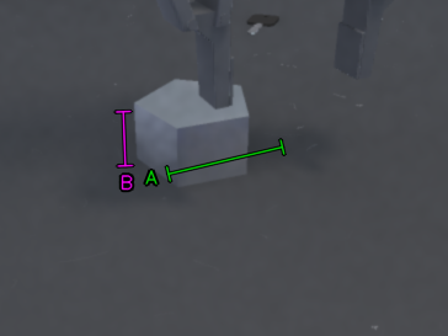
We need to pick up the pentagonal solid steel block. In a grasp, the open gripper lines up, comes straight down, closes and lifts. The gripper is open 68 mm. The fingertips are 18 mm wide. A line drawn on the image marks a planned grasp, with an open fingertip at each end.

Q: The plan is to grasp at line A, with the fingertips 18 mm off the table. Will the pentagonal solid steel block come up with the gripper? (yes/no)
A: no
